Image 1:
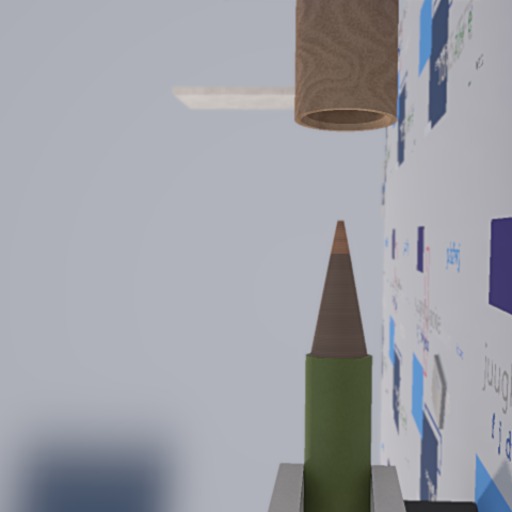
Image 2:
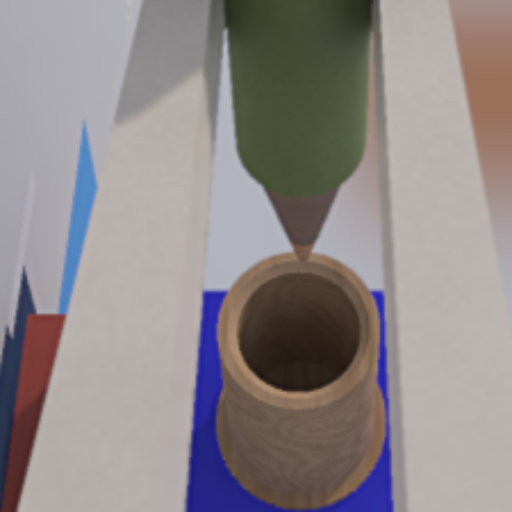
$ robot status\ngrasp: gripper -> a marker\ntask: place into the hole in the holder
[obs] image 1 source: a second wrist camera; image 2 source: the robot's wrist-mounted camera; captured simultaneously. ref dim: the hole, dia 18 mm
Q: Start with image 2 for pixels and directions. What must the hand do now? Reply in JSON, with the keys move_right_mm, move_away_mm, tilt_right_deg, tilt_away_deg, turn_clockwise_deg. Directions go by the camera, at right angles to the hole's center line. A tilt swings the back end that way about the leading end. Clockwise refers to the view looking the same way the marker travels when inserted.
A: {"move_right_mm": -0.8, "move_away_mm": 0.1, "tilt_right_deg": 0, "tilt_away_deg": 0, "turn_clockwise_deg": 0}

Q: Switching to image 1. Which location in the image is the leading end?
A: (340, 220)

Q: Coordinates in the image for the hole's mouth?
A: (345, 120)

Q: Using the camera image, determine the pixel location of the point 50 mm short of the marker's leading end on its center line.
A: (337, 437)

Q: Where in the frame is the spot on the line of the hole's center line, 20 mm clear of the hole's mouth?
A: (344, 207)

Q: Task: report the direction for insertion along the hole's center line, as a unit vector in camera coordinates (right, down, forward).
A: [0.01, -1.00, -0.02]

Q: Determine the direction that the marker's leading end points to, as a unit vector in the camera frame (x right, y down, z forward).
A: [0.01, -1.00, -0.02]

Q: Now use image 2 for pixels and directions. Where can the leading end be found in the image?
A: (303, 256)

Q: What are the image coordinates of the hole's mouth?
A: (298, 327)

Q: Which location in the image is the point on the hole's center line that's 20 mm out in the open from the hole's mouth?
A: (297, 265)

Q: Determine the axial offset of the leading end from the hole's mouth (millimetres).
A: 23 mm

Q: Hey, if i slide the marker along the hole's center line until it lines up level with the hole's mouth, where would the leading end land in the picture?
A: (304, 328)

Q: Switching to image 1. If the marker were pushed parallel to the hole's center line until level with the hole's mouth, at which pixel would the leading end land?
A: (341, 120)
